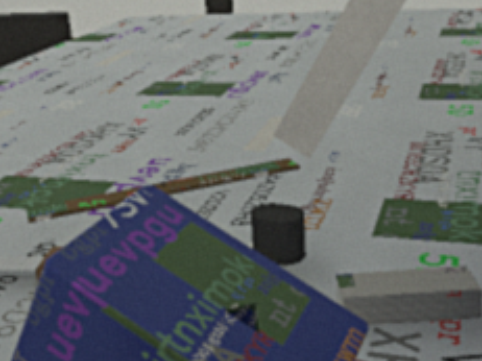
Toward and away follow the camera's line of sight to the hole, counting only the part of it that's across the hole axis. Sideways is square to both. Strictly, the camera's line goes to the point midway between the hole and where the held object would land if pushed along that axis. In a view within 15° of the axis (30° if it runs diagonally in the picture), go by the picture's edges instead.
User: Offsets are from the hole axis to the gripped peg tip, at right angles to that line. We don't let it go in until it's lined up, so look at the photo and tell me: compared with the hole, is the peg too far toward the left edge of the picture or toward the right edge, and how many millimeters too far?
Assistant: Toward the left edge, 9.9 mm
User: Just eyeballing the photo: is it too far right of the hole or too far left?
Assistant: It's too far left.
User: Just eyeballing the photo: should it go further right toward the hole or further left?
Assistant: It should go further right.
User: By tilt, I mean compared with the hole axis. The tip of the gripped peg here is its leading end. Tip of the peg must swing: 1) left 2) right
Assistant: 2
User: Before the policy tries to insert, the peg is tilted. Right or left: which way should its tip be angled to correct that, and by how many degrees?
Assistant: Right, 2 degrees
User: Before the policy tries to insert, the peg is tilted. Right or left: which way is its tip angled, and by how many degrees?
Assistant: Left, 2 degrees
